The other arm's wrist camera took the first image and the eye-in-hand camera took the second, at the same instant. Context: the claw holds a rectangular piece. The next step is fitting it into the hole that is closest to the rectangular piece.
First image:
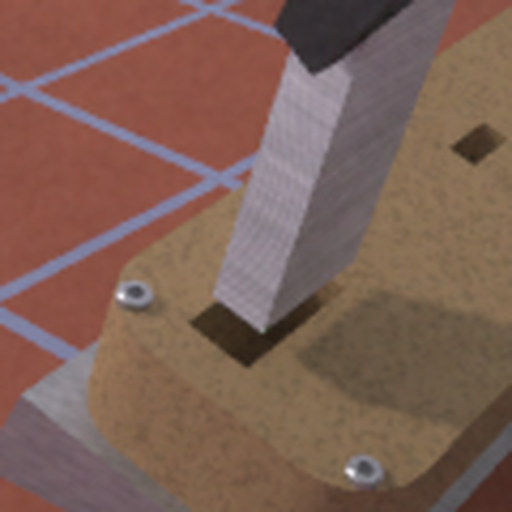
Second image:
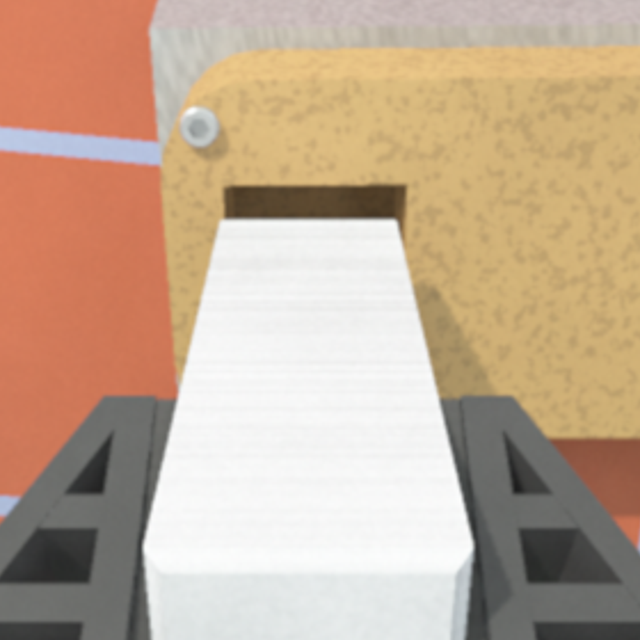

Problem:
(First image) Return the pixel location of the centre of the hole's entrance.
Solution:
[268, 306]
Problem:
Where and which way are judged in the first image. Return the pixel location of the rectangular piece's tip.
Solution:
[283, 284]
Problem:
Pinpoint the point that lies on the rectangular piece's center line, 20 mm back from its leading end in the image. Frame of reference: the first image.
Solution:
[321, 176]
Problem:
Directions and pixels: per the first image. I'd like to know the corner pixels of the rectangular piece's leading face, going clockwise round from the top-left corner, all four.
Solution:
[222, 302], [306, 241], [340, 266], [258, 329]
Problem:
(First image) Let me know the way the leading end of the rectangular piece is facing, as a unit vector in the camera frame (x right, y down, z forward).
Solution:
[-0.29, 0.74, 0.60]
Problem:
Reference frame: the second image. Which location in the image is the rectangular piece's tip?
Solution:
[308, 251]
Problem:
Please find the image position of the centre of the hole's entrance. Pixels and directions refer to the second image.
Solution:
[315, 225]
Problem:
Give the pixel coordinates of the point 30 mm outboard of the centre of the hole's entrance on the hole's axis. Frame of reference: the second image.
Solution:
[316, 316]
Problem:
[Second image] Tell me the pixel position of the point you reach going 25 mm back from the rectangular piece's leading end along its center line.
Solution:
[308, 328]
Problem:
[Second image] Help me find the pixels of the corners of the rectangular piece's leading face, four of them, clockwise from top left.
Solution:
[231, 227], [385, 227], [383, 274], [232, 274]
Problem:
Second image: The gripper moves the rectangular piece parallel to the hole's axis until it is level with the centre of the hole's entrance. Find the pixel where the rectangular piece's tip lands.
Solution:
[308, 235]
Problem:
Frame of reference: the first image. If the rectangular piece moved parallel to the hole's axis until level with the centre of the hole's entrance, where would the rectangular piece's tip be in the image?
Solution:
[272, 314]
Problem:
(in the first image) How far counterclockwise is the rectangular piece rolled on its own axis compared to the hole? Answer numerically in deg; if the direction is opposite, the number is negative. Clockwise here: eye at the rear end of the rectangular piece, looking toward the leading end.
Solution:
0
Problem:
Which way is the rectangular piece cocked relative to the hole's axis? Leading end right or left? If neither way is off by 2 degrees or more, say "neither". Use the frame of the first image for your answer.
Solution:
neither
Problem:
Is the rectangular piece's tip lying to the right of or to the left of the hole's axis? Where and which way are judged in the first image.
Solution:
right
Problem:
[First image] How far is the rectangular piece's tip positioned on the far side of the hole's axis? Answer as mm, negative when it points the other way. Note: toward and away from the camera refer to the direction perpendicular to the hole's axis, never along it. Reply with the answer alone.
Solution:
-1
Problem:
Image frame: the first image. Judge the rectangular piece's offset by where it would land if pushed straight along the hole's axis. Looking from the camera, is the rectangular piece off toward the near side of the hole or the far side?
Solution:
Near side
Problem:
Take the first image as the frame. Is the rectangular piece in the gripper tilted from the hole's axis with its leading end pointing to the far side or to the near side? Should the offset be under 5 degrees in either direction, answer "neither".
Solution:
neither
